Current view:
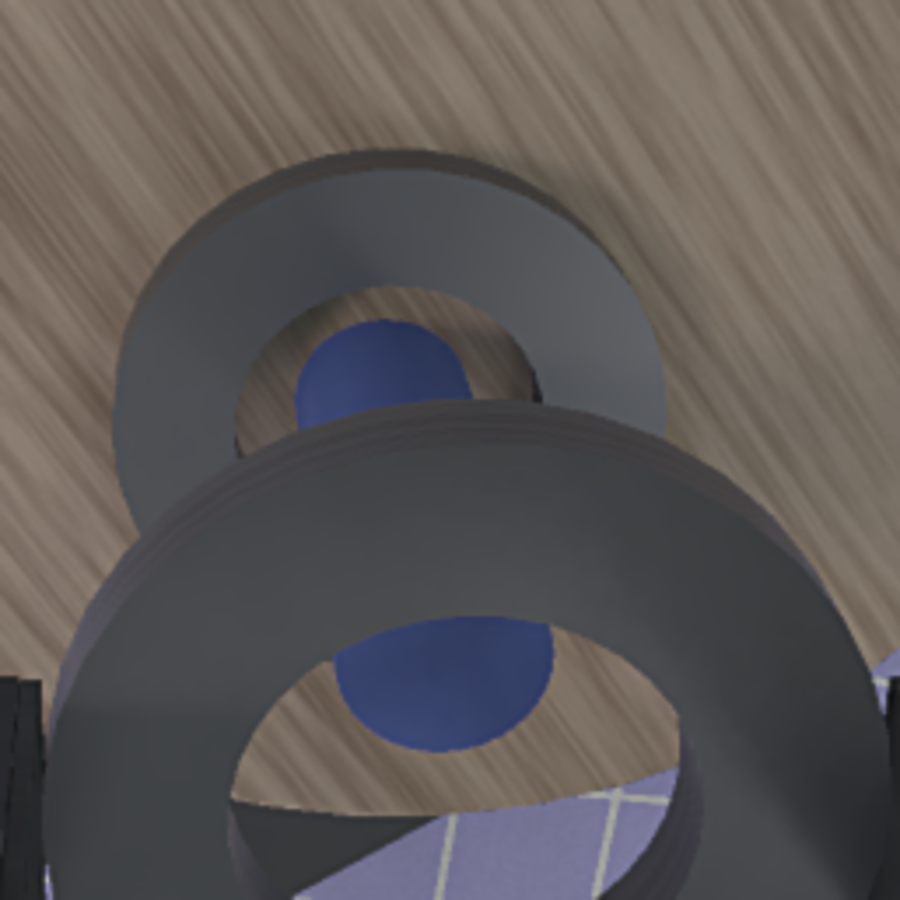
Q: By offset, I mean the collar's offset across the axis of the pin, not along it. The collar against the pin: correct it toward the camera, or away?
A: away
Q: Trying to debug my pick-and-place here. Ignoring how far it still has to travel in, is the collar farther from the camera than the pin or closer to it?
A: Closer
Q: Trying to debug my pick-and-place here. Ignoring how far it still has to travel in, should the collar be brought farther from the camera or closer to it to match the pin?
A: Farther
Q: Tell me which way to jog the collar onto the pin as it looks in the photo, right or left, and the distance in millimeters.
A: Right, 1.1 millimeters
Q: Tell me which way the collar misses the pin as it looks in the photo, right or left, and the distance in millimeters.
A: Left, 1.1 millimeters
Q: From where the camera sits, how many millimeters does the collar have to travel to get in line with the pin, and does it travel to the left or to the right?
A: 1.1 mm, to the right
